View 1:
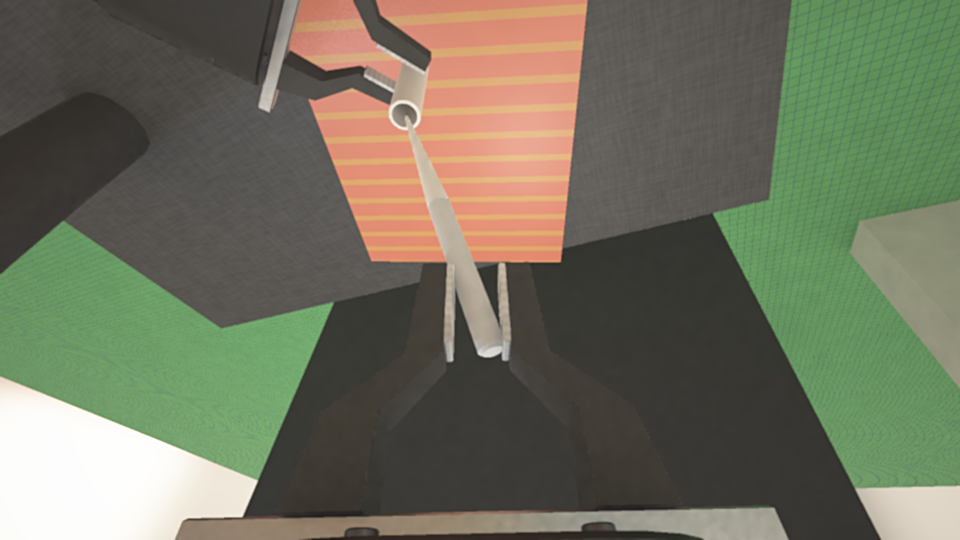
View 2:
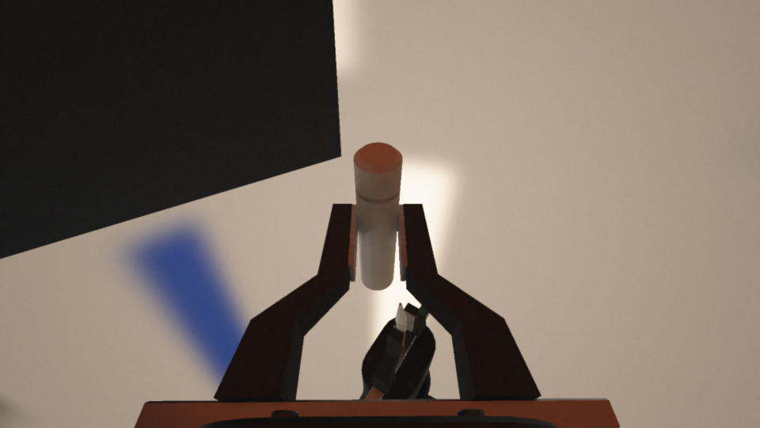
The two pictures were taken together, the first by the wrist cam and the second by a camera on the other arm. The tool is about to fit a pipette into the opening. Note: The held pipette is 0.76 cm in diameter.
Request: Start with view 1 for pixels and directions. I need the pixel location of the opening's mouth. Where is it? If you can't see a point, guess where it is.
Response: (404, 115)
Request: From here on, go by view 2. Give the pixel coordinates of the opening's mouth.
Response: (377, 276)
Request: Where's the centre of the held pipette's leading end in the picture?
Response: (400, 304)
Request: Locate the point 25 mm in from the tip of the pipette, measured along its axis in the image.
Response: (400, 312)
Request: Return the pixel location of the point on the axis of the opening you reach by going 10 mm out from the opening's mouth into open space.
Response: (377, 288)
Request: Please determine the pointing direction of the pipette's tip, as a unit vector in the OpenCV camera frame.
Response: [-0.07, -0.44, -0.89]
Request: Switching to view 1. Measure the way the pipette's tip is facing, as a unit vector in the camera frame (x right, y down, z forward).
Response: [-0.31, -0.77, 0.55]
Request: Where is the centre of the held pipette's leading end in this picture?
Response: (406, 117)
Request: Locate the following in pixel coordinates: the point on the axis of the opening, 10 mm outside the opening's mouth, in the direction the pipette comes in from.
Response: (402, 126)
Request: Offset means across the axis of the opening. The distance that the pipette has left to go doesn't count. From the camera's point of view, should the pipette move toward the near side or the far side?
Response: Toward the far side.
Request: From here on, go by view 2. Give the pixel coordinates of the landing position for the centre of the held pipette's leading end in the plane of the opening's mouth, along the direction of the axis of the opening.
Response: (403, 280)
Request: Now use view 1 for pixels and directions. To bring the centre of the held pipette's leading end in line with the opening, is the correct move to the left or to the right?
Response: Left
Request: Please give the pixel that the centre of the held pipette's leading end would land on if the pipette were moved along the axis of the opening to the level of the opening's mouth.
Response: (411, 92)
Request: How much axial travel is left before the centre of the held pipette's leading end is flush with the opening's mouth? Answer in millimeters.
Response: 22.1 mm
